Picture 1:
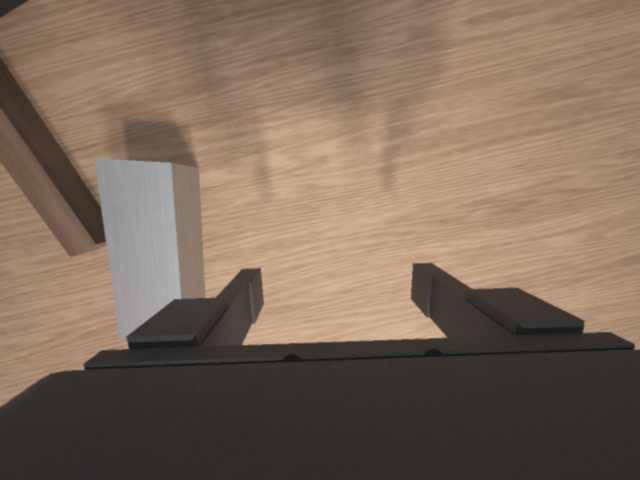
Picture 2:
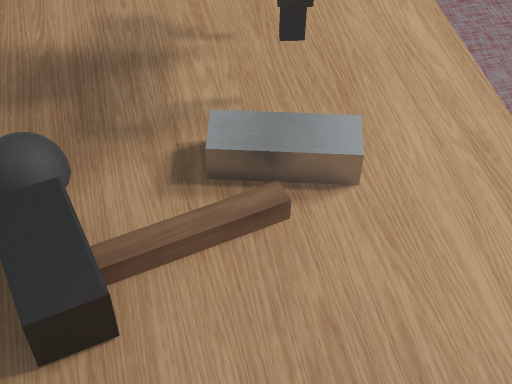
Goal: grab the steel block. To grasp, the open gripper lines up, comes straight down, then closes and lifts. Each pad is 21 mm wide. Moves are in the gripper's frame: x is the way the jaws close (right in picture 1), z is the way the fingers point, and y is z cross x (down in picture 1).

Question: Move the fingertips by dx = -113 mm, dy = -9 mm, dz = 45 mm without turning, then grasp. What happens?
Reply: It's held firmly, and lifts cleanly.
